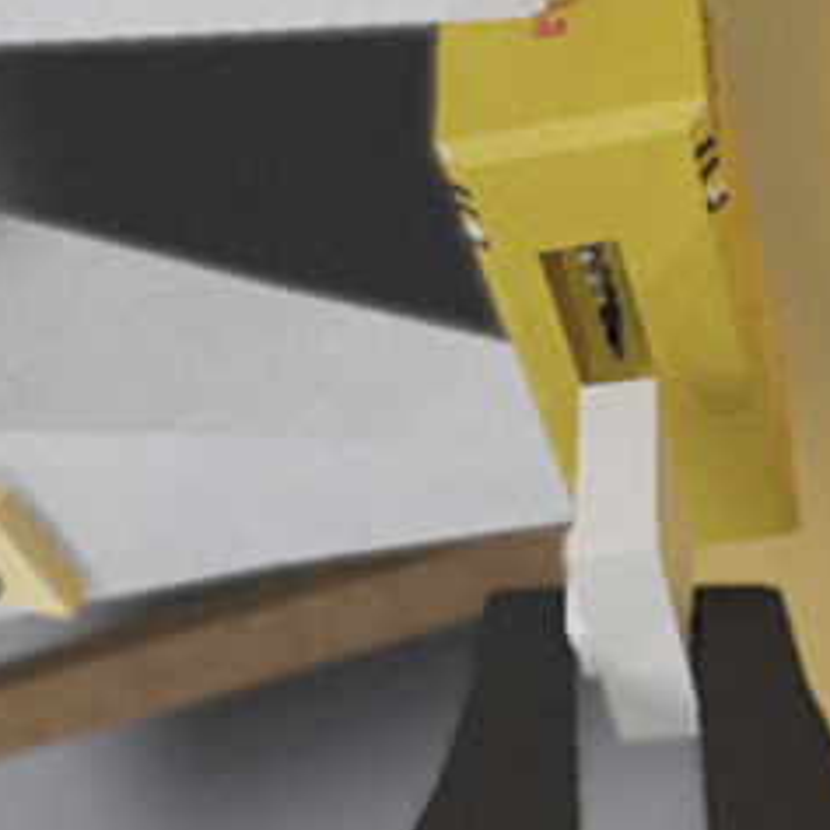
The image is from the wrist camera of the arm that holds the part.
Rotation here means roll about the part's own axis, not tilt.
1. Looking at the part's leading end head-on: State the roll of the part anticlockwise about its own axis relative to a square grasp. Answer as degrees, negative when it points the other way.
-11
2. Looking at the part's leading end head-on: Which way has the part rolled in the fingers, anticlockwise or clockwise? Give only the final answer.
Clockwise
